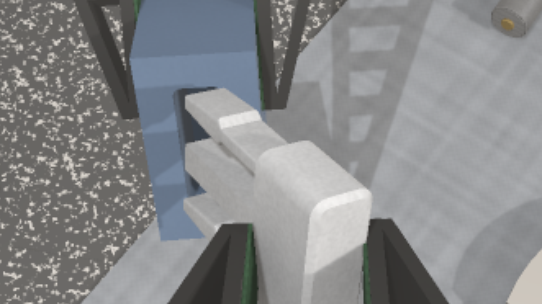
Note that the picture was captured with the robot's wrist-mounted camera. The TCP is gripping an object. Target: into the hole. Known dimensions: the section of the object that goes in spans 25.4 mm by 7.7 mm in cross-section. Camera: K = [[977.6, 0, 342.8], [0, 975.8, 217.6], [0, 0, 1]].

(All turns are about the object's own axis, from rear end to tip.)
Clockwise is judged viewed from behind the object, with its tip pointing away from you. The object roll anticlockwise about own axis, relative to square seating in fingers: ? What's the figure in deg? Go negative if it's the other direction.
-9

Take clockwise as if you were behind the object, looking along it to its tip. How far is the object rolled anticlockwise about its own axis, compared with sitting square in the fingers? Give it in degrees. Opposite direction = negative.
-9

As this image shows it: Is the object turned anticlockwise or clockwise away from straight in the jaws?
Clockwise

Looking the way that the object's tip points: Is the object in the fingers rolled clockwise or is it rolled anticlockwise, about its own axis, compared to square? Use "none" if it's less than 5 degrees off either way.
Clockwise
